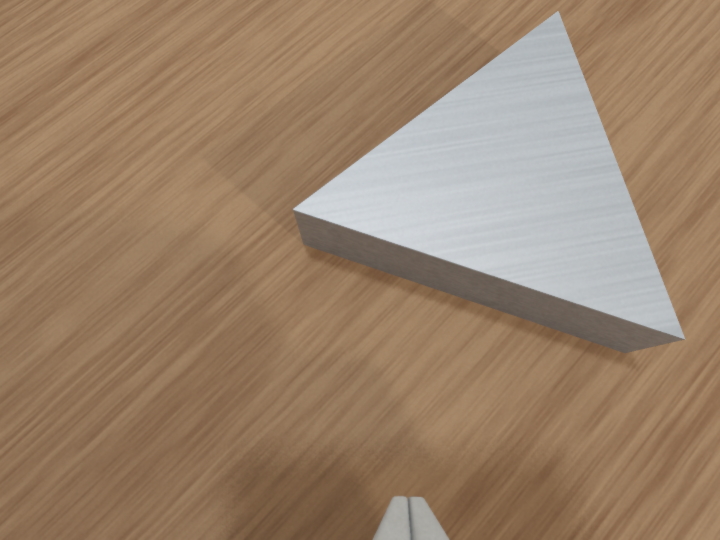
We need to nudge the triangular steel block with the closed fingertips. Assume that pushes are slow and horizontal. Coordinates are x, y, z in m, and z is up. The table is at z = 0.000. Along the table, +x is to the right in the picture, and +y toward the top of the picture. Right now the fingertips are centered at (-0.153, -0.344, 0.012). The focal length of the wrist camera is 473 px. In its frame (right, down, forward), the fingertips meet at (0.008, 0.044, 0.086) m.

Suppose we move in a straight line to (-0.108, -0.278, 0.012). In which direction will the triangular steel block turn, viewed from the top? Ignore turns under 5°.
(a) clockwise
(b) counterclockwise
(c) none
b

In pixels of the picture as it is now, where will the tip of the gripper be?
(598, 185)

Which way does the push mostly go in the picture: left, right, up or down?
up
